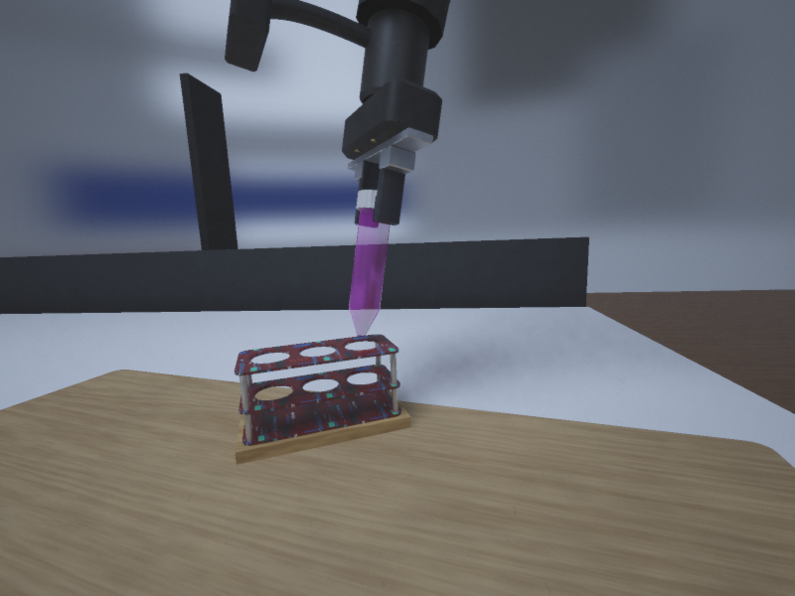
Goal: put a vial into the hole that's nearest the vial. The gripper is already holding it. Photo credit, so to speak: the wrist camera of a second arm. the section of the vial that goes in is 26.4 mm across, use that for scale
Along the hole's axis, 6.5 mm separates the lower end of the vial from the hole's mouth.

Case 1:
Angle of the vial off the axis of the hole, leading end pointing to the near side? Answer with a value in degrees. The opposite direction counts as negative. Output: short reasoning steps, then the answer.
If it were straight, the vial would be seen about 75° from end-on
It's seen about 80° from end-on
Its tail end leans 80 - 75 = 5° to the far side, so its leading end points to the near side
Answer: 5
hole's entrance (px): [362, 344]
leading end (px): [360, 336]
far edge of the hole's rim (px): [361, 339]
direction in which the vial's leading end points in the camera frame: [-0.12, 0.99, 0.06]
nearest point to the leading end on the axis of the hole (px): [361, 336]
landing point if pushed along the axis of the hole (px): [361, 343]
